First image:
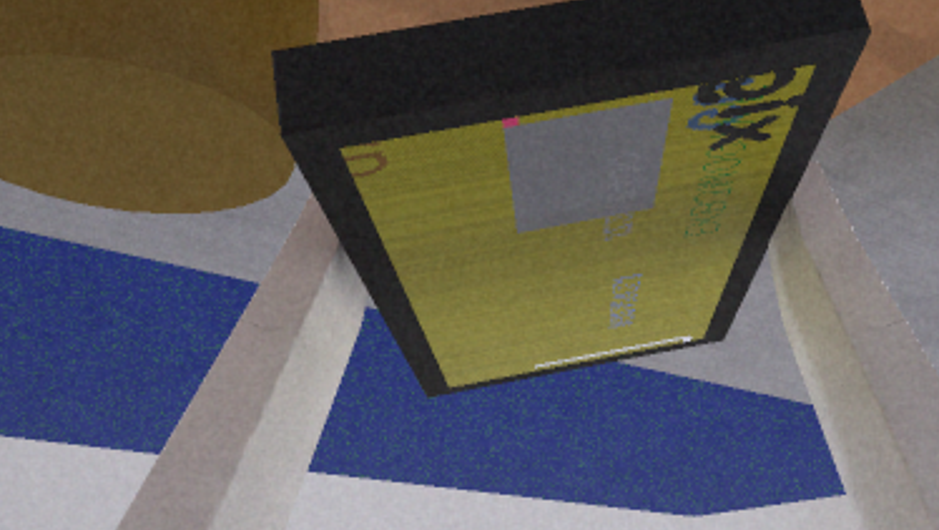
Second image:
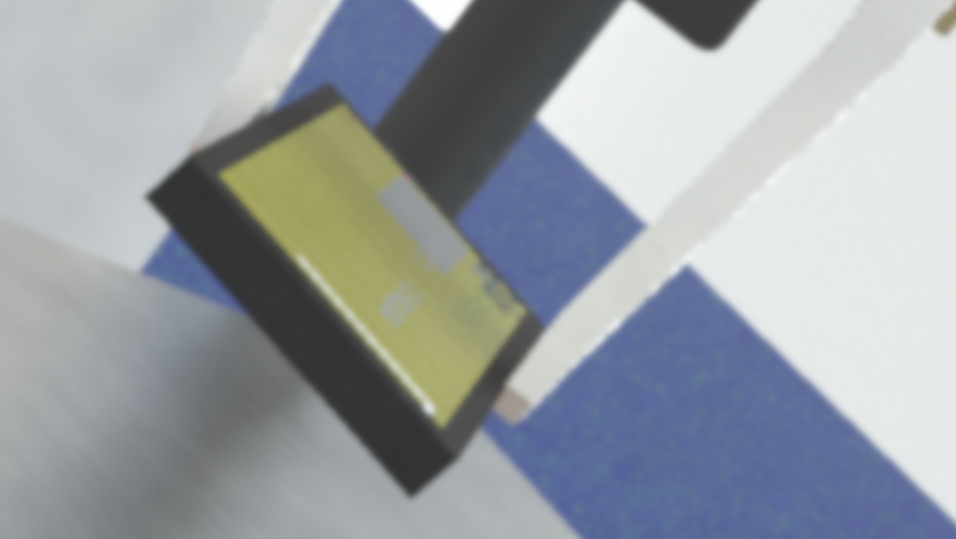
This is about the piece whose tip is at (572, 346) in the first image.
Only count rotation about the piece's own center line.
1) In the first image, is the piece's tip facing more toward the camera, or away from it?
away

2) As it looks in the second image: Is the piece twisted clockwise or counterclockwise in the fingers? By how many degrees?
clockwise, 11.2°

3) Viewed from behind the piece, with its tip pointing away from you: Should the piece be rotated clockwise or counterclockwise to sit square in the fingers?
clockwise
